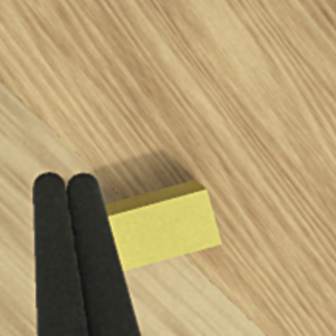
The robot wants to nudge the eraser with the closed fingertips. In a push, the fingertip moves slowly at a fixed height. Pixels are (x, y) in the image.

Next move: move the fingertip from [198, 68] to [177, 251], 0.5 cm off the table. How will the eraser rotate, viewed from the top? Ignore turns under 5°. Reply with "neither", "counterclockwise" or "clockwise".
clockwise
